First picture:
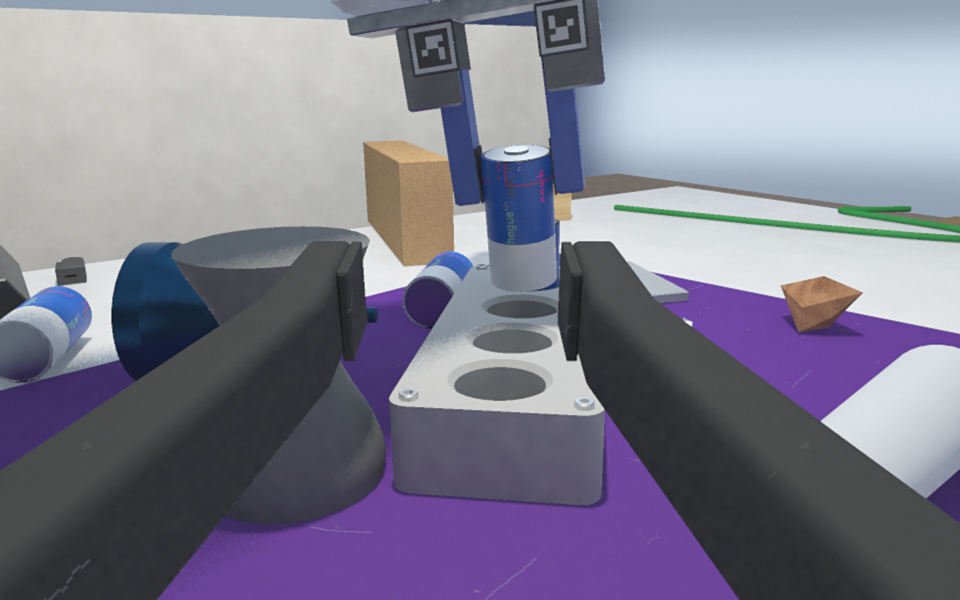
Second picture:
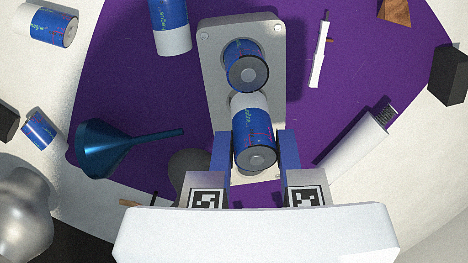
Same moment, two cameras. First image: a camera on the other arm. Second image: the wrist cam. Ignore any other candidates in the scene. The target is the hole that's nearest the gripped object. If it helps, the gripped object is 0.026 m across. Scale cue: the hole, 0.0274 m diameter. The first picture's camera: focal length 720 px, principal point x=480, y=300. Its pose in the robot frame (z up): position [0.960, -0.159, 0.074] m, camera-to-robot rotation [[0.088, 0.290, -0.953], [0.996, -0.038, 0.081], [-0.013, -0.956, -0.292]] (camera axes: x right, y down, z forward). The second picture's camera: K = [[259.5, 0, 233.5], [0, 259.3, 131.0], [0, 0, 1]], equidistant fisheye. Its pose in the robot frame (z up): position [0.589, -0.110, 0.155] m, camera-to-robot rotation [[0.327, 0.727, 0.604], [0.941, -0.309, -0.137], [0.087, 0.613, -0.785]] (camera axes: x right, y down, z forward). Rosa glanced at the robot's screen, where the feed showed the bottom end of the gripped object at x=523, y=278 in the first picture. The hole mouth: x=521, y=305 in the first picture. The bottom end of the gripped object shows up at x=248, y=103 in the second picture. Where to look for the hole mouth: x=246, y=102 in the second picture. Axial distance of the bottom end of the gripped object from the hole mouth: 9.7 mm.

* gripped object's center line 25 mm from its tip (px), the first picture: x=520, y=218

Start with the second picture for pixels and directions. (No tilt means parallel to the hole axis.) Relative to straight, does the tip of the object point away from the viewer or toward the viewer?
toward
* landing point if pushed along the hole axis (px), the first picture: x=523, y=302
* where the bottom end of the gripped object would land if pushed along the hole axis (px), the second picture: x=246, y=96
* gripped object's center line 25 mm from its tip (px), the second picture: x=252, y=128
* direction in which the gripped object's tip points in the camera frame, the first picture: [0.08, 0.91, 0.42]
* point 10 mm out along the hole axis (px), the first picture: x=521, y=281

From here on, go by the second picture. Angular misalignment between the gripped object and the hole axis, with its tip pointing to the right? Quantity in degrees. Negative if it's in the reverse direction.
+4

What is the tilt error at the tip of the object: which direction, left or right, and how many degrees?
Right, 4°
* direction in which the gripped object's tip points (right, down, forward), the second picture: [-0.06, -0.72, 0.69]

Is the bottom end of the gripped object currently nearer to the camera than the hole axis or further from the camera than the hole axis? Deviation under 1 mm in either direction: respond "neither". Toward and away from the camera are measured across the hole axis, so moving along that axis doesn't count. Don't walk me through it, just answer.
nearer

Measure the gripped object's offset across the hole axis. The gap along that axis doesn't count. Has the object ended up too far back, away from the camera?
No
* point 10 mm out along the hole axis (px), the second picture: x=248, y=109
